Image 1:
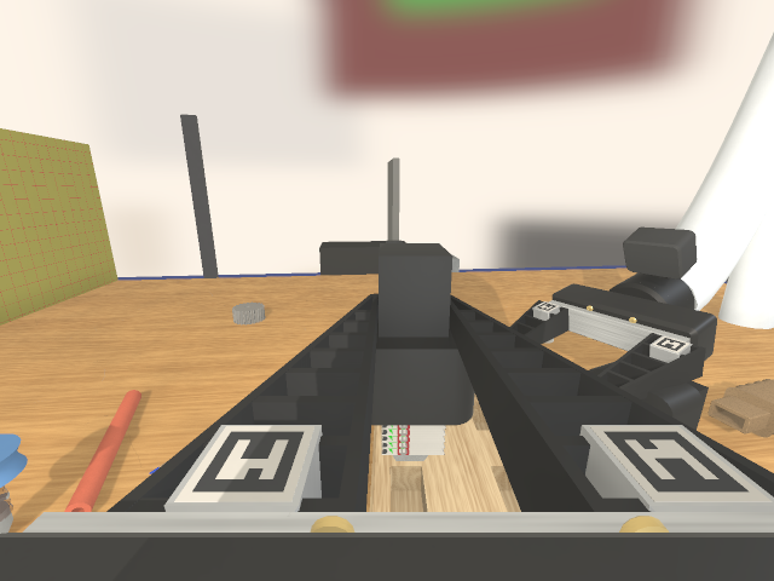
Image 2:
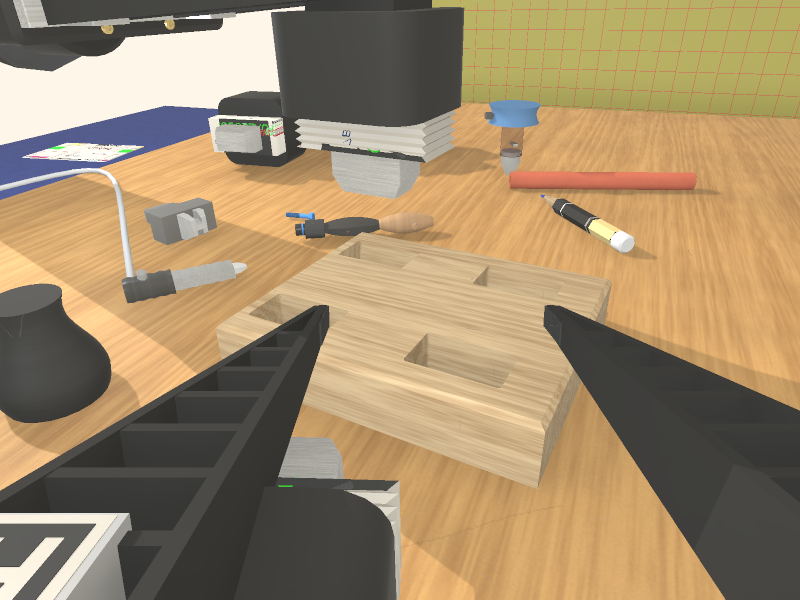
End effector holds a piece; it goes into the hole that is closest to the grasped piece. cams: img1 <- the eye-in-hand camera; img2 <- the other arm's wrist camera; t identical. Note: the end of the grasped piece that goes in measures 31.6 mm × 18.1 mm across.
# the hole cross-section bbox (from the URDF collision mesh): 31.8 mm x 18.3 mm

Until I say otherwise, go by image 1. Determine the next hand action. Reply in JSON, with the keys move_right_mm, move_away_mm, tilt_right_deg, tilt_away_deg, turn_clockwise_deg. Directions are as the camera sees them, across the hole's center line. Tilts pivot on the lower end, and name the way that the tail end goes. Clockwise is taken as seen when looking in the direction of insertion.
{"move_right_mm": 0.0, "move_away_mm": 0.0, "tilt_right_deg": 0, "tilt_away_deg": 0, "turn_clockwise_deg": 0}
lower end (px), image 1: (408, 443)
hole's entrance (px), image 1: (407, 488)
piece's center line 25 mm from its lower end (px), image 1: (409, 400)
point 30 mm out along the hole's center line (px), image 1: (408, 440)
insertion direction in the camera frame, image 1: [0.00, 0.96, 0.27]
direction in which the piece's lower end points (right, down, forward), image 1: [0.00, 0.96, 0.27]
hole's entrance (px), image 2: (379, 253)
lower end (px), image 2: (377, 190)
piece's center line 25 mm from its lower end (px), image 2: (374, 128)
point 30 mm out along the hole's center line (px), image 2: (376, 186)
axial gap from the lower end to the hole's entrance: 28.6 mm
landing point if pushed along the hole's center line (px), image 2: (379, 253)
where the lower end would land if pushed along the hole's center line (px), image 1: (407, 488)
